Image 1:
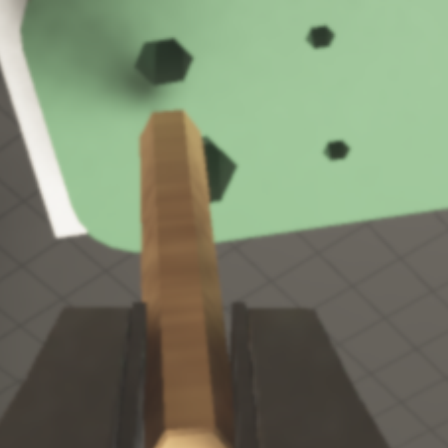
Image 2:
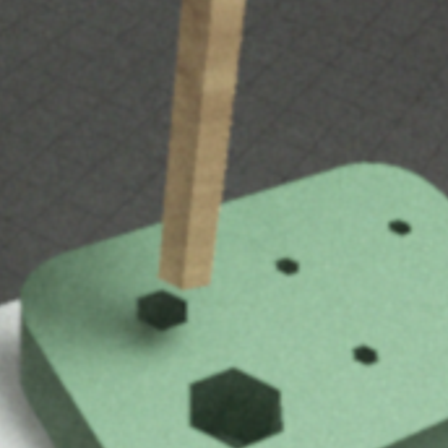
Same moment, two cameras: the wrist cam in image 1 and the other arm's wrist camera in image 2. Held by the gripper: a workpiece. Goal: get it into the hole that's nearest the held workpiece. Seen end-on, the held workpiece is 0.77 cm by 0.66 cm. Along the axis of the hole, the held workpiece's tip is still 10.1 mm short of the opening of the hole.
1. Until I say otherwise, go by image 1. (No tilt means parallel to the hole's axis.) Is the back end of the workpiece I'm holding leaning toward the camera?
Yes.
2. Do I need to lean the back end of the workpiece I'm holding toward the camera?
No.
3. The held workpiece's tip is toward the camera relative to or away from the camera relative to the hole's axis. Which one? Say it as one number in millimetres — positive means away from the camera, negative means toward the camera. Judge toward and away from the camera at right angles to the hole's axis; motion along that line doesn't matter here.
3.9
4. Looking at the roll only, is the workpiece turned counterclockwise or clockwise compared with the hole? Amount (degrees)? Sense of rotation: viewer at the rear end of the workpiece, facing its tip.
clockwise, 6.8°
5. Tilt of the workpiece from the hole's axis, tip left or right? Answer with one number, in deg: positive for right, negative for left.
-2.2
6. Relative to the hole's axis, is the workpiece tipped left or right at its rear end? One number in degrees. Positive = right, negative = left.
2.2
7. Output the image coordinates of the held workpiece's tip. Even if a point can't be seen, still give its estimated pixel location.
[169, 133]
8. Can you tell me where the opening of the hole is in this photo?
[164, 62]
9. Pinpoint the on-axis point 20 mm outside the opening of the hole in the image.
[162, 157]
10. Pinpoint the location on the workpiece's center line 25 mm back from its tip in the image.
[178, 248]
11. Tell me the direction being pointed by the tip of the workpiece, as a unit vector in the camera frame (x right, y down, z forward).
[-0.07, -0.35, 0.93]
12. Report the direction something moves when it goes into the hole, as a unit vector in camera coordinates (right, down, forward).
[-0.02, -0.49, 0.87]
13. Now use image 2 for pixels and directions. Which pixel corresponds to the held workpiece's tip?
[185, 275]
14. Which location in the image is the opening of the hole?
[162, 309]
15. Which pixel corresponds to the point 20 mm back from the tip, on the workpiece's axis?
[199, 135]
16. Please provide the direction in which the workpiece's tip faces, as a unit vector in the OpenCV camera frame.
[-0.08, 0.81, 0.58]
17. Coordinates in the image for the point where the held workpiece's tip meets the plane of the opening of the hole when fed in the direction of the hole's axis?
[177, 329]
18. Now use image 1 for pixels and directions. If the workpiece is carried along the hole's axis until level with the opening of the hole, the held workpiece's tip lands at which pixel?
[170, 86]
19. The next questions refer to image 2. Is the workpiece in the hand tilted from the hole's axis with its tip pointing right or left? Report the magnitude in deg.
right, 1.5°
